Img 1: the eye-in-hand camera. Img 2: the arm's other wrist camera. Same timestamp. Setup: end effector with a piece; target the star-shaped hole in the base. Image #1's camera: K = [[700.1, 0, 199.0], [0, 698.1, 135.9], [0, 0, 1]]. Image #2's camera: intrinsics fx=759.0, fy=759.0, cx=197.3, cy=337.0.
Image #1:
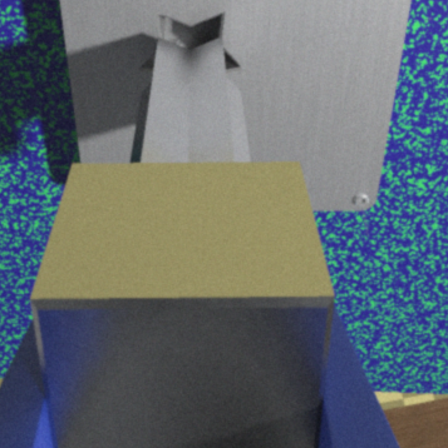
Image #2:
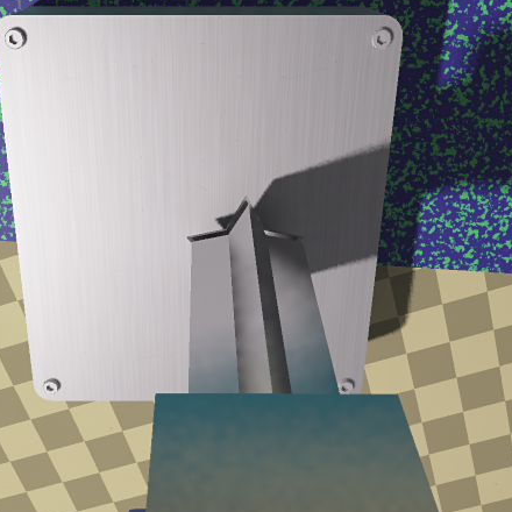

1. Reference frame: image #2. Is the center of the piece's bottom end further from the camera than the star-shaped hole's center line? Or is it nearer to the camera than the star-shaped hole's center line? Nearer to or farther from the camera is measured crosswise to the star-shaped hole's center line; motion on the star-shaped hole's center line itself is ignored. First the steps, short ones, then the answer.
Image #2: tip at (246, 256), star-shaped hole at (244, 254)
Image #1: tip at (191, 76), star-shaped hole at (191, 54)
Let g be the gap along the axis, d the offset away from image #2's camera, and s the offset to the right in image #2
s ≈ 0.4 mm
In image #2 it looks 0.6 mm out along the axis: 0.37 g + 0.93 d = 0.6
In image #1 it looks 6.6 mm out along the axis: 0.46 g - 0.87 d + 0.17 s = 6.6
Solving: g = 8.8 mm, d = -2.9 mm
Answer: Nearer
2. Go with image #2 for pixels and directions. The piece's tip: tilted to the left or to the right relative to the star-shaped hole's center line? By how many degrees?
1° right
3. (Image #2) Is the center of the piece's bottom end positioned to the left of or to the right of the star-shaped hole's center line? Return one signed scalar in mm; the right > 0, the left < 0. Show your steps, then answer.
Tip at (246, 256), star-shaped hole at (244, 254)
Gap along the axis ≈ 8.7 mm
Pushed straight in, it lands at (244, 245)
Its miss has a component of 1.6 px to the right
Scale that way ≈ 3.51 px/mm
Offset = 1.6 / 3.51 = 0.5 mm
Answer: 0.5
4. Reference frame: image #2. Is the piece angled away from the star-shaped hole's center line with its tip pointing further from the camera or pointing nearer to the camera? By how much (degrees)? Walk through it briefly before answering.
Tip at (246, 256)
50 mm back along its center line: (257, 363)
If it were straight, that would be at (259, 341)
The difference has a component of 22.1 px further from the camera
At about 4.01 px/mm, that's 22.1 / 4.01 = 5.5 mm
Its tail end leans asin(5.5 / 50) = 6° that way, so its tip points nearer to the camera
Answer: 6° nearer
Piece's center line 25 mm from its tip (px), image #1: (190, 112)
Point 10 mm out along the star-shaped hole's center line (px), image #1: (190, 70)
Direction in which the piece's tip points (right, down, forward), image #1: [0.00, -0.47, 0.88]
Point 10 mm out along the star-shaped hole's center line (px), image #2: (246, 268)
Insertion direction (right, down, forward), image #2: [0.00, -0.46, 0.89]
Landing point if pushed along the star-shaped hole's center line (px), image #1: (191, 62)
